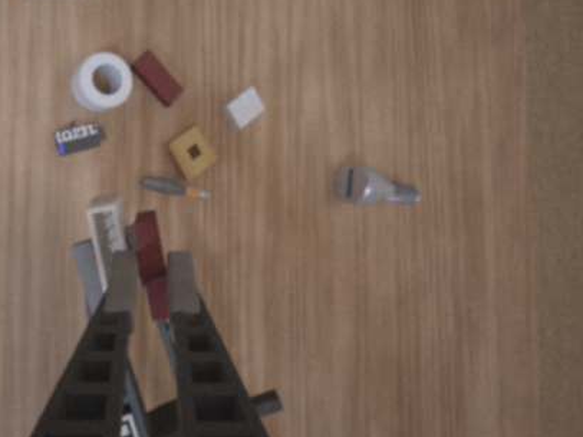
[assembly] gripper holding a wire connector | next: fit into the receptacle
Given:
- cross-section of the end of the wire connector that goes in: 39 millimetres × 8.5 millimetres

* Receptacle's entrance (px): [110, 253]
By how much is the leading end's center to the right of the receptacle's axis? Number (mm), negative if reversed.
19.1
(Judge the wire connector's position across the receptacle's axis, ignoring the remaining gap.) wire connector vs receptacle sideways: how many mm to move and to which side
19.1 mm, left
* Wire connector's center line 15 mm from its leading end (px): [154, 268]
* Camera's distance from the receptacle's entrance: 18.3 cm
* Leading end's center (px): [153, 254]
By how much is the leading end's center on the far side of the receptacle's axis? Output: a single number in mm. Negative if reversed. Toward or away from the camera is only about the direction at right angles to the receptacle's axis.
-5.0
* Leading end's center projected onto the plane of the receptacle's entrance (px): [153, 248]
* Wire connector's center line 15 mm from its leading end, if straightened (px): [154, 268]
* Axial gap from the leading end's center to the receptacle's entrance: 7.2 mm
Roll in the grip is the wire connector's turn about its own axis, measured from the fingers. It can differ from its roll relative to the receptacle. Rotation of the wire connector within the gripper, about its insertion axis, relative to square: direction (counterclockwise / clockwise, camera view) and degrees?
counterclockwise, 11°
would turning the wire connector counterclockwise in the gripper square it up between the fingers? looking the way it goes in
no
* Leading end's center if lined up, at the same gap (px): [108, 259]
